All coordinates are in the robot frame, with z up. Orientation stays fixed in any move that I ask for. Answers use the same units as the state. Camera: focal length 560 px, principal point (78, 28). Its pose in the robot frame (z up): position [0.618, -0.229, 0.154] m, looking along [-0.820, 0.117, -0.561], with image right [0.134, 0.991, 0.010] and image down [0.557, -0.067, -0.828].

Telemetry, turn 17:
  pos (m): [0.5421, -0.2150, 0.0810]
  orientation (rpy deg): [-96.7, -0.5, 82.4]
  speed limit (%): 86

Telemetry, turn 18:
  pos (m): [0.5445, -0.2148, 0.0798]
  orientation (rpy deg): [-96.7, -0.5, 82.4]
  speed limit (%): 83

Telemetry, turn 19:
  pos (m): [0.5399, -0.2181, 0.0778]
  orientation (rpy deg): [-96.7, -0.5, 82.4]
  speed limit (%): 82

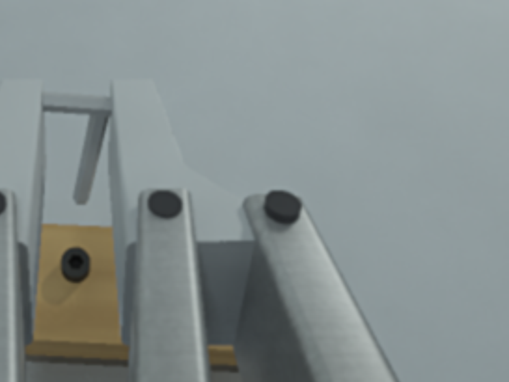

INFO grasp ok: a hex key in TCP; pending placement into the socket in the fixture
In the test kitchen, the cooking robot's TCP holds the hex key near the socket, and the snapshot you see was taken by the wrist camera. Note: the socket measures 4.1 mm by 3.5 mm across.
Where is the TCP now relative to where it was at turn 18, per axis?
[-0.0046, -0.0033, -0.0020]
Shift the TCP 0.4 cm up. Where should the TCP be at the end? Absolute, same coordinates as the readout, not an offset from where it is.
[0.5399, -0.2181, 0.0818]
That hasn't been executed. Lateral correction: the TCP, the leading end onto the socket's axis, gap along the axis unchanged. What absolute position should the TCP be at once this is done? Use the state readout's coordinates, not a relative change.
[0.5393, -0.2192, 0.0779]
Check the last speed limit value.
82%
